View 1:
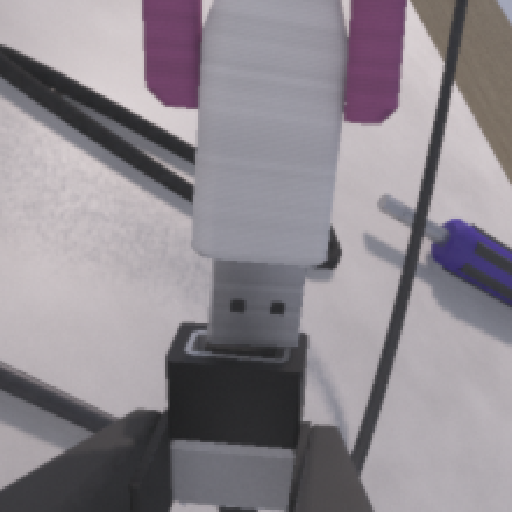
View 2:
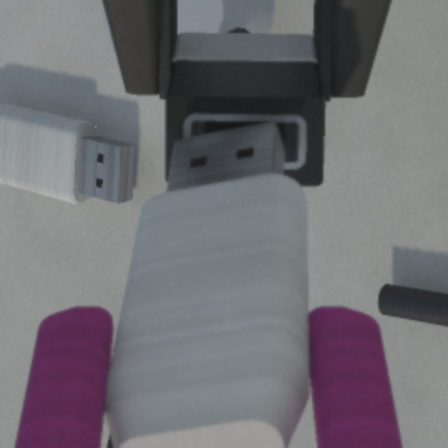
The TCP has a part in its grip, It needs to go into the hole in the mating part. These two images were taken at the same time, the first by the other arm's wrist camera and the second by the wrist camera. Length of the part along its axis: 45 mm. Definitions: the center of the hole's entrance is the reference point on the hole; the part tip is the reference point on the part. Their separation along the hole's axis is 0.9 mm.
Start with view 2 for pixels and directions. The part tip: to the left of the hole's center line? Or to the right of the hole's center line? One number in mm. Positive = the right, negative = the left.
-2

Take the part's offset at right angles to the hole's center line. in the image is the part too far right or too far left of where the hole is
too far left

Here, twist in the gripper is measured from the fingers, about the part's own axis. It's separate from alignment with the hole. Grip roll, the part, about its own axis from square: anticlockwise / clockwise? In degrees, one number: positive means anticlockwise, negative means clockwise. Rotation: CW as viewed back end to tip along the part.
15

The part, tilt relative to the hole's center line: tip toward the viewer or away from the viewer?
Toward

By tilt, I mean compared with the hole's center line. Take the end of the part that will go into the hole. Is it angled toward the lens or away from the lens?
Toward the lens

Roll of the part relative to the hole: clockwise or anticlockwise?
Anticlockwise

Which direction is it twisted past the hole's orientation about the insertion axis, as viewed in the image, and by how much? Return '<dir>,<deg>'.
counterclockwise,15

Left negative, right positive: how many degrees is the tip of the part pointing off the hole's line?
2°

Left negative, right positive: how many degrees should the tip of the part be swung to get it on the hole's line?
-2°
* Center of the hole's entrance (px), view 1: [239, 346]
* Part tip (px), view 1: [252, 341]
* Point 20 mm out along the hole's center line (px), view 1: [240, 209]
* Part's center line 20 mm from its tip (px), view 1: [264, 196]
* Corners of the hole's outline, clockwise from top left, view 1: [197, 333], [286, 341], [282, 360], [190, 351]
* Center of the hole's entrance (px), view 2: [244, 141]
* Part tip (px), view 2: [229, 145]
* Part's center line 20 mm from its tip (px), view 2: [218, 257]
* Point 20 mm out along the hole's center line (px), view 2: [244, 218]
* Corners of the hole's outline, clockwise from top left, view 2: [190, 120], [299, 121], [298, 162], [190, 161]
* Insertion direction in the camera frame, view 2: [0.01, -0.23, 0.97]
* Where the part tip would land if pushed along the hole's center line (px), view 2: [229, 142]
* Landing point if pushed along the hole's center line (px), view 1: [252, 347]

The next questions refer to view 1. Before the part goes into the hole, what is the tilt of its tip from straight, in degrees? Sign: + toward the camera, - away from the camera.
+11°

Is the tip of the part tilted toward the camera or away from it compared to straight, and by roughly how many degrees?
Toward the camera, 11°

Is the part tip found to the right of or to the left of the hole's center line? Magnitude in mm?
2 mm right

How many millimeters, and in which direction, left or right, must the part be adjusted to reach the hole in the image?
2 mm, left

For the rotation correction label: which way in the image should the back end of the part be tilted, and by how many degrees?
Left, 4°
